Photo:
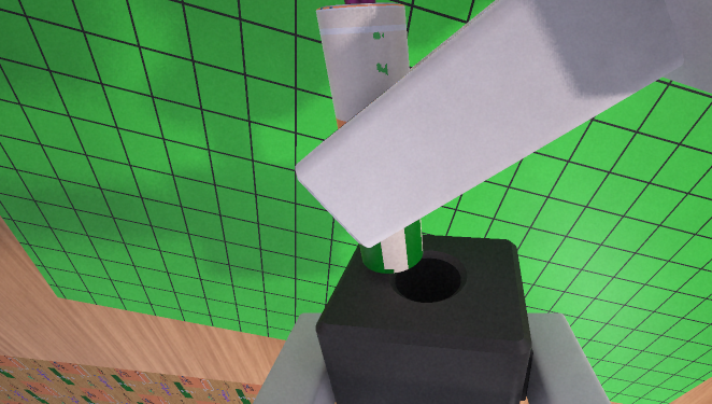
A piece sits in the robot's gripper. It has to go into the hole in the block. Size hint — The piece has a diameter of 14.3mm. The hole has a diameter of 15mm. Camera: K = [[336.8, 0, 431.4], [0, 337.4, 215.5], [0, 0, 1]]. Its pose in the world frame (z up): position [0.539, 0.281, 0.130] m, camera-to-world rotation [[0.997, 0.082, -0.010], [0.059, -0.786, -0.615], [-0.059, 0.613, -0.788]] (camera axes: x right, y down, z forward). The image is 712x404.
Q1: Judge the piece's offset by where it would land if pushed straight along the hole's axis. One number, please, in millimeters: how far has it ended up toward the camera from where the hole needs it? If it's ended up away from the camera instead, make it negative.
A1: -5.9 mm
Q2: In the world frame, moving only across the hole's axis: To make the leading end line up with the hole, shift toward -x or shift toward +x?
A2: +x
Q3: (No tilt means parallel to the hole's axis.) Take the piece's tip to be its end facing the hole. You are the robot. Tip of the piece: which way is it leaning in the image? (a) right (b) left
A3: a
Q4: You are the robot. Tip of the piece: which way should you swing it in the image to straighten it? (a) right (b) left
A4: b
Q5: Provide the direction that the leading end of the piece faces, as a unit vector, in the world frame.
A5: [0.11, -0.98, 0.14]
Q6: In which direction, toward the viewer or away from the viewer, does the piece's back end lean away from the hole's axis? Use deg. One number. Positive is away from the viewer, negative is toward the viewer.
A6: +1
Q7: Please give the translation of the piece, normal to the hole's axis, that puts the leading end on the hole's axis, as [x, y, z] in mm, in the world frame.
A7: [8.5, 1.3, 4.6]
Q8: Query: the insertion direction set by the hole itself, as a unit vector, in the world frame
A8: [0.08, -0.99, 0.12]
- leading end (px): [393, 255]
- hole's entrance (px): [427, 274]
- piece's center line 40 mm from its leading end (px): [369, 72]
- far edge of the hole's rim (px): [425, 254]
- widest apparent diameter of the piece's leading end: 61 px
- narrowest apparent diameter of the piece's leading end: 35 px
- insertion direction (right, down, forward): [0.02, 0.86, 0.51]
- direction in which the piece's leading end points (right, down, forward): [0.05, 0.87, 0.50]
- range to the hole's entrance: 7.7 cm
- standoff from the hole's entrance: 1.5 mm
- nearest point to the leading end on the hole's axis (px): [427, 268]
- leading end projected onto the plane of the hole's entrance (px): [393, 260]
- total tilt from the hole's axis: 2°
